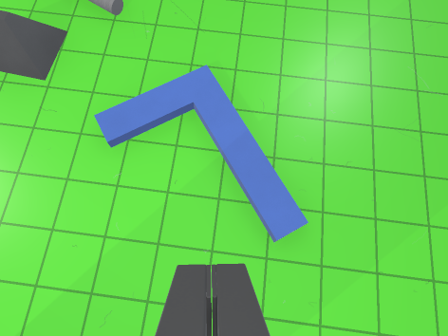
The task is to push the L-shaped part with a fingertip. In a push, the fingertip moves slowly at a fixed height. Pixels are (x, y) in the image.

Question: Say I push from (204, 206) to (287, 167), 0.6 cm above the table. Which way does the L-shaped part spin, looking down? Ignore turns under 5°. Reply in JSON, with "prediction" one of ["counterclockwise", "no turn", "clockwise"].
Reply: {"prediction": "counterclockwise"}
